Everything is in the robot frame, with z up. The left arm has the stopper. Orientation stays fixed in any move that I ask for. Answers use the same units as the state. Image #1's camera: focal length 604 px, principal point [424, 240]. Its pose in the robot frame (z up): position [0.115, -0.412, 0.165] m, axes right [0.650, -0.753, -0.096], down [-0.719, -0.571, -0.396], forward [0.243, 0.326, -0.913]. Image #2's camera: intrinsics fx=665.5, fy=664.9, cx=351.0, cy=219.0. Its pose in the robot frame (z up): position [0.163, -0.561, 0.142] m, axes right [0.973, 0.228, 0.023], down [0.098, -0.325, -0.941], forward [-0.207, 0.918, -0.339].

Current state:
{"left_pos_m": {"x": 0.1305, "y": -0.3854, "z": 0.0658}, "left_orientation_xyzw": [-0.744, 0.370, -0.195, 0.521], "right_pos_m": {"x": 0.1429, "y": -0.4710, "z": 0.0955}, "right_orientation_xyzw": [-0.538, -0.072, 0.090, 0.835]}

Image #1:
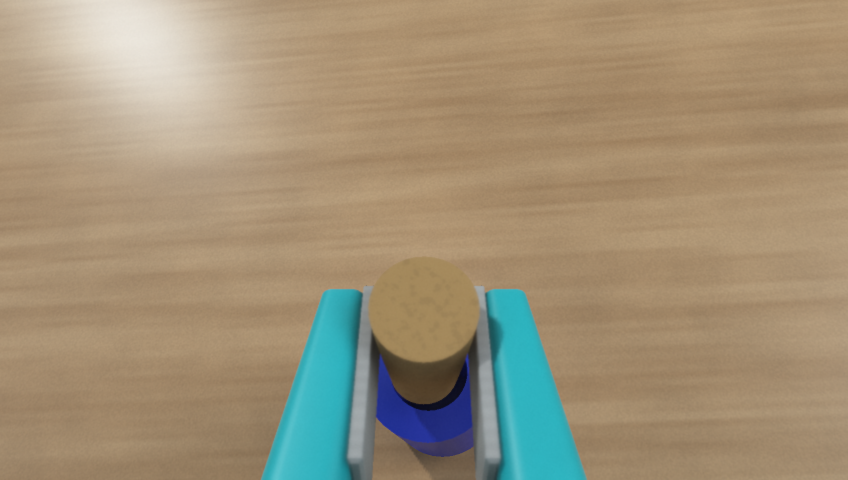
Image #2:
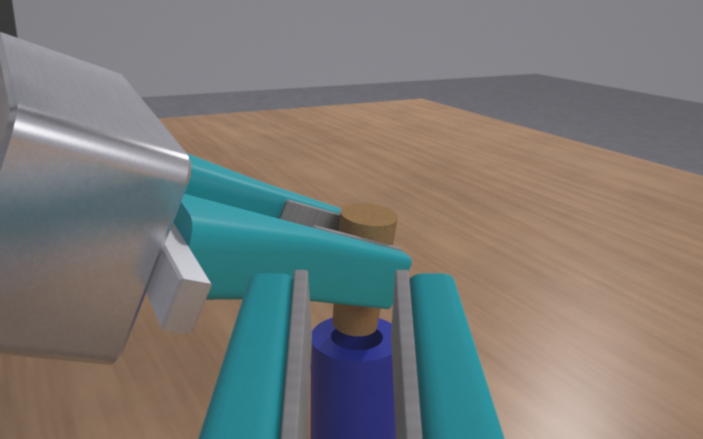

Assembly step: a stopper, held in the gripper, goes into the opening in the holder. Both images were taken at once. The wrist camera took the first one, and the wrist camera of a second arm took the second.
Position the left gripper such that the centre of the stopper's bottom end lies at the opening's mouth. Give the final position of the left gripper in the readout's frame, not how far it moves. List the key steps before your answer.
Now at {"x": 0.1305, "y": -0.3854, "z": 0.0658}
Move by {"x": 0.0008, "y": -0.0001, "z": -0.0043}
x: 0.1305 + 0.0008 = 0.1313
y: -0.3854 - 0.0001 = -0.3855
z: 0.0658 - 0.0043 = 0.0615
=> {"x": 0.1313, "y": -0.3855, "z": 0.0615}
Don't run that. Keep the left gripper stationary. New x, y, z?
{"x": 0.1305, "y": -0.3854, "z": 0.0658}
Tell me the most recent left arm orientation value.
[-0.744, 0.370, -0.195, 0.521]
